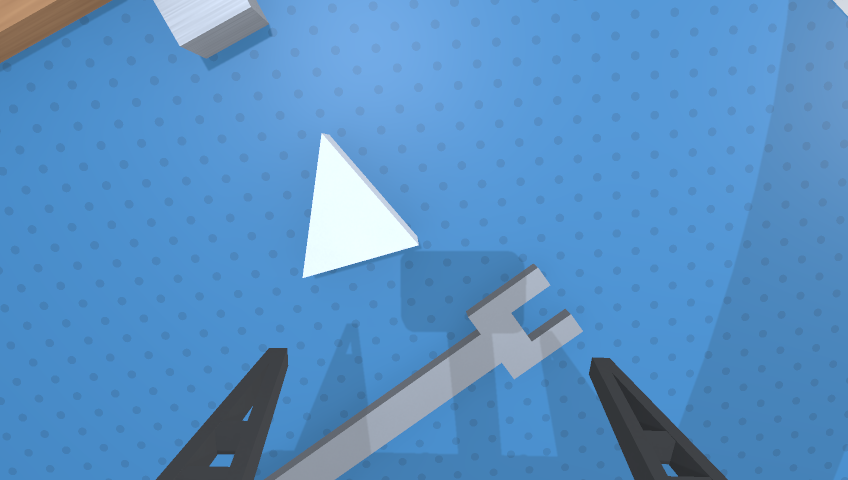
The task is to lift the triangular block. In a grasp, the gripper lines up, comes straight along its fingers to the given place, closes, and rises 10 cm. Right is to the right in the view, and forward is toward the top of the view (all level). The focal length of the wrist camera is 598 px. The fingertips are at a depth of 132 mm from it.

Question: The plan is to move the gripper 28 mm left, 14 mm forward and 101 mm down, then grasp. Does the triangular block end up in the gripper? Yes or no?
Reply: Yes
